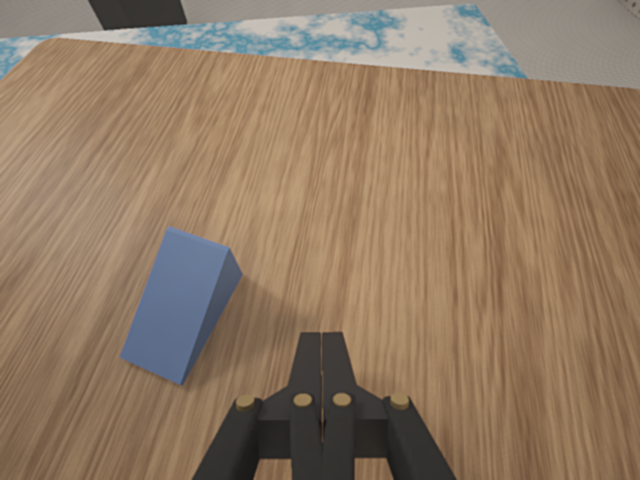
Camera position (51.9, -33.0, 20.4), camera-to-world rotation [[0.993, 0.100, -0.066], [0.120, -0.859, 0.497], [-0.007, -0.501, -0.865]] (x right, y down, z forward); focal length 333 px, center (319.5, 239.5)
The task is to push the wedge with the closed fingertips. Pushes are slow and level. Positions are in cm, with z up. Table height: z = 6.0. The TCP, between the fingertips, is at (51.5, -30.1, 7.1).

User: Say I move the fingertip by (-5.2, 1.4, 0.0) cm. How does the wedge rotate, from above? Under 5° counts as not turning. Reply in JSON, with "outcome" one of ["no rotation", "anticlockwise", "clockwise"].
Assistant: {"outcome": "no rotation"}
